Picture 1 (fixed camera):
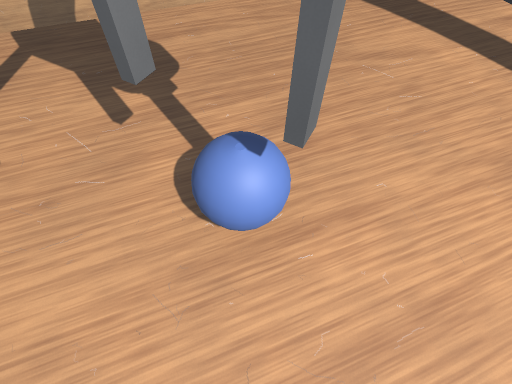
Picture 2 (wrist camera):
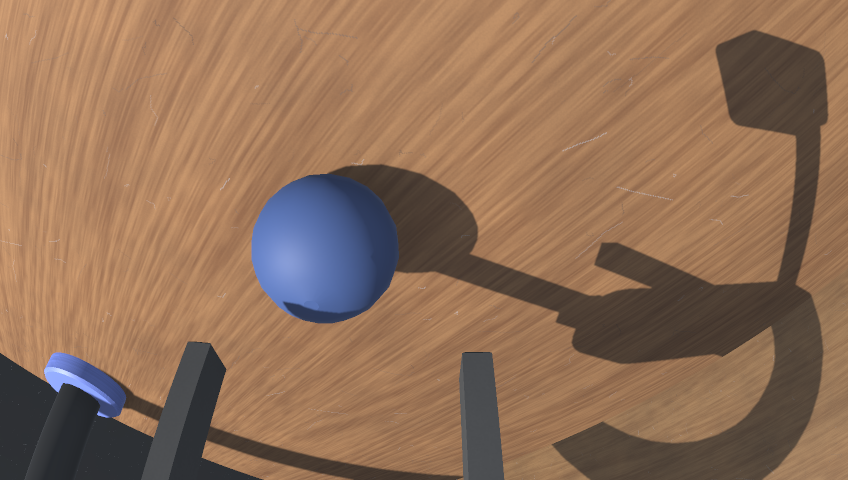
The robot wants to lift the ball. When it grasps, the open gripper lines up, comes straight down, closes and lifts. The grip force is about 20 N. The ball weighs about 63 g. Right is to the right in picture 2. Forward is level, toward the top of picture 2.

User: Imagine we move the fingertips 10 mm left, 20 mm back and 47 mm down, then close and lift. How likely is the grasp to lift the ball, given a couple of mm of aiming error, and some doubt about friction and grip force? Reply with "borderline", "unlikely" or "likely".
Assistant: borderline
